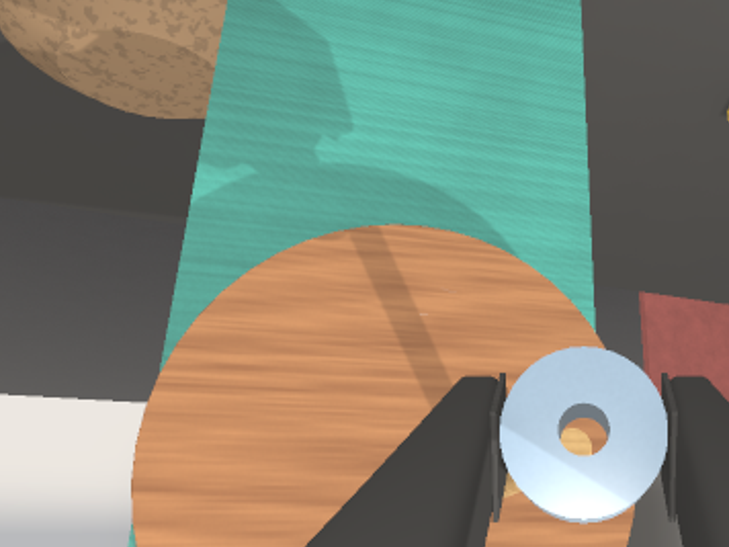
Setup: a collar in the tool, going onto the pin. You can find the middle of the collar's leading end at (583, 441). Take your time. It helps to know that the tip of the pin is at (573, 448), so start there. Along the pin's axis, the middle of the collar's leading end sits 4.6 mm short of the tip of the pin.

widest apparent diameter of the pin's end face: 41 px
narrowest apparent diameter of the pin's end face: 37 px
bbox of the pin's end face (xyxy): [554, 428, 591, 469]
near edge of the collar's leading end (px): (514, 477)
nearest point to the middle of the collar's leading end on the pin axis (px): (583, 443)

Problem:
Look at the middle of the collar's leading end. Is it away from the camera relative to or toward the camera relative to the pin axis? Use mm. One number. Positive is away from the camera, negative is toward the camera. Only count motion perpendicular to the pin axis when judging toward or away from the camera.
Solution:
0.2

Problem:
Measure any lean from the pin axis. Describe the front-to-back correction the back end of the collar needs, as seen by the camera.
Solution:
Leaning away from the camera
